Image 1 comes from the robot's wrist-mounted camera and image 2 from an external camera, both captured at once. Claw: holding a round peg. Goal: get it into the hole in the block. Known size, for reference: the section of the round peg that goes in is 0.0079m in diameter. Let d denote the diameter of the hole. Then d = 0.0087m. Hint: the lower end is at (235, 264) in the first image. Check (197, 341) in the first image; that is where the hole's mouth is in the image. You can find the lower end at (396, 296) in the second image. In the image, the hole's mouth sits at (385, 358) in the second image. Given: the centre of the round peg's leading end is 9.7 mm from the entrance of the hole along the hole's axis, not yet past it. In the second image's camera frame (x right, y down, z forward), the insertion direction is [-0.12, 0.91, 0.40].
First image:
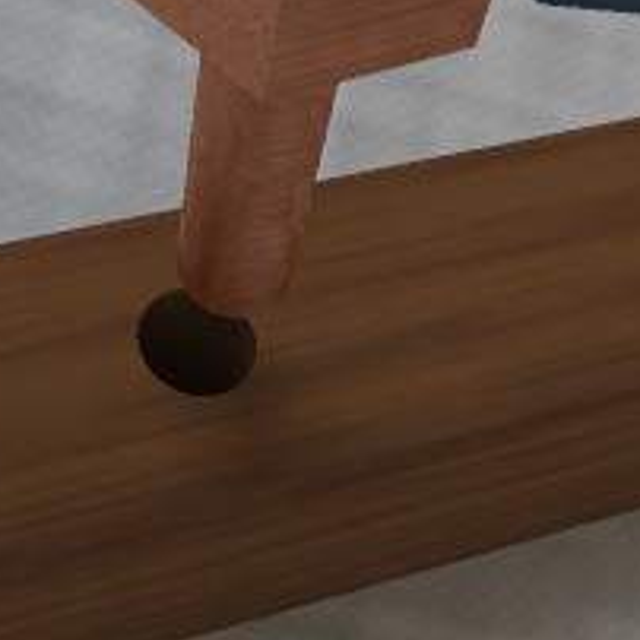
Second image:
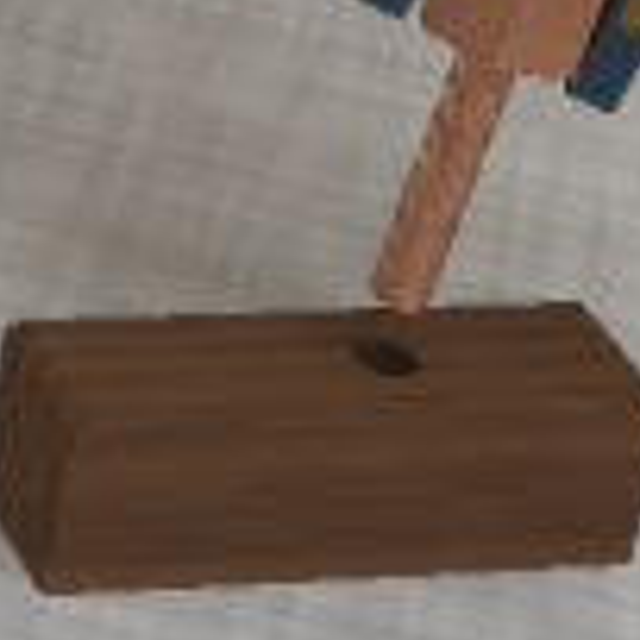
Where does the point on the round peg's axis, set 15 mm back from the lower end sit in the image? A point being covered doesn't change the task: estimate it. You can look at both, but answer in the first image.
(255, 148)

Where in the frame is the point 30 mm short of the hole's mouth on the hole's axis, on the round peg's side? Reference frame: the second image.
(435, 157)

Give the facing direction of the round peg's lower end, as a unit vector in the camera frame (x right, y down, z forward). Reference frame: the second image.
[-0.26, 0.90, 0.35]

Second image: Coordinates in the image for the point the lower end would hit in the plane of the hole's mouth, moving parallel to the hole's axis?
(381, 360)

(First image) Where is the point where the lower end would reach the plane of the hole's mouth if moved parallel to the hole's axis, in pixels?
(206, 334)

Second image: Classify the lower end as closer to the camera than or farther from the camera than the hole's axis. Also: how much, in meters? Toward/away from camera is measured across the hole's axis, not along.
0.001 m closer

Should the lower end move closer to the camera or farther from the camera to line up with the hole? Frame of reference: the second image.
Farther

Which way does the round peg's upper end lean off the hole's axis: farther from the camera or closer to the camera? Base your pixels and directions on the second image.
Farther

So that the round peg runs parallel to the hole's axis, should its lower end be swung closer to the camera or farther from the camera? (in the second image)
Farther

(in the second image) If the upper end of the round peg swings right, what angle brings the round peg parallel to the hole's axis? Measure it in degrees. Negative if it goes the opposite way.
-6

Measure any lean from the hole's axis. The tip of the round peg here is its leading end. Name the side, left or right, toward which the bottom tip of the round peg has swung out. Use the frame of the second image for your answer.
left

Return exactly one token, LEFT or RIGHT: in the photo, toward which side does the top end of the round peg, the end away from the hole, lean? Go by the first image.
LEFT

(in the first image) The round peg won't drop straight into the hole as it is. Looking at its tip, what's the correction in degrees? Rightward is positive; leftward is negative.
-6°
